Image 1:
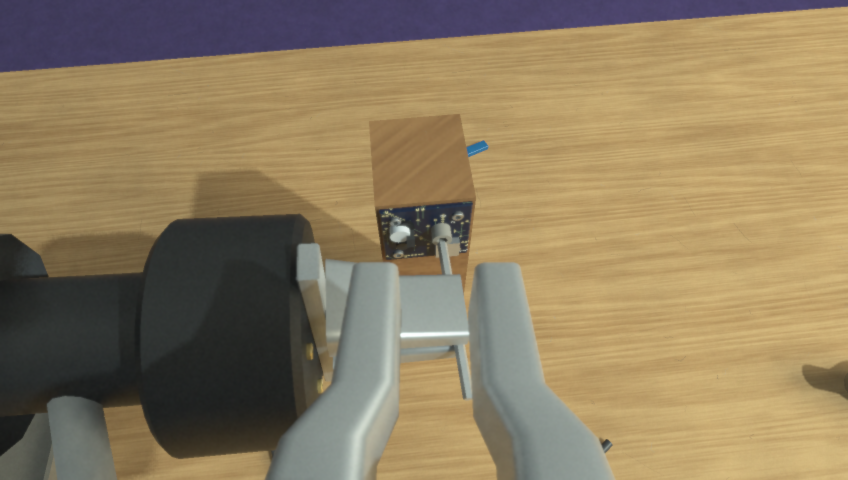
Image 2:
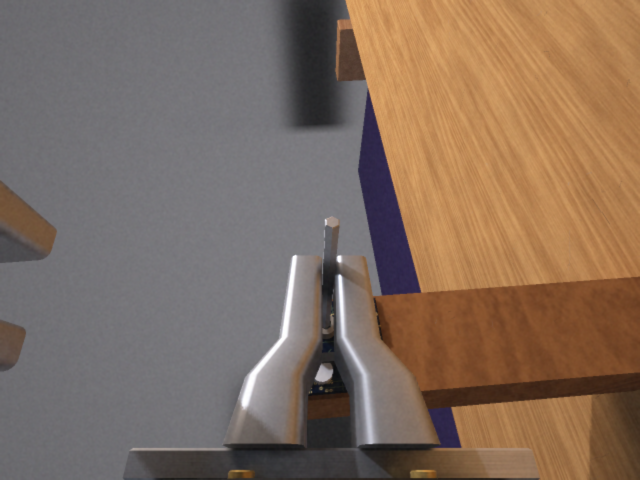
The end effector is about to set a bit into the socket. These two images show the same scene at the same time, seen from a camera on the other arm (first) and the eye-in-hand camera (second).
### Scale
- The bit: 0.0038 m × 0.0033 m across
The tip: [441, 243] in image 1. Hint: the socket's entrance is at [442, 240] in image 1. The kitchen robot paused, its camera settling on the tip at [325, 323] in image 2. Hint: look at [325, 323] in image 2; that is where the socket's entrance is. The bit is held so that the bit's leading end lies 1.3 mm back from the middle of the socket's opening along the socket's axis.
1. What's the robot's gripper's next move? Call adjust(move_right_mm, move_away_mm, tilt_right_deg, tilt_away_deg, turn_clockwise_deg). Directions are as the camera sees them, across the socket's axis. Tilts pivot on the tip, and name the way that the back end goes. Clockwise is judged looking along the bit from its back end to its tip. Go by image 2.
adjust(0.3, 0.4, -1, -2, -5)
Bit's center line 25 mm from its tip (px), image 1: [452, 303]
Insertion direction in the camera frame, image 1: [-0.10, -0.84, 0.53]
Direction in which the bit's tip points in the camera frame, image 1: [-0.13, -0.85, 0.51]
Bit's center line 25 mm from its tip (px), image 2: [327, 291]
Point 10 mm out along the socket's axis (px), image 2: [326, 313]
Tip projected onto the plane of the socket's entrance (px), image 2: [325, 324]
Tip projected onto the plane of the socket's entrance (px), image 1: [441, 240]
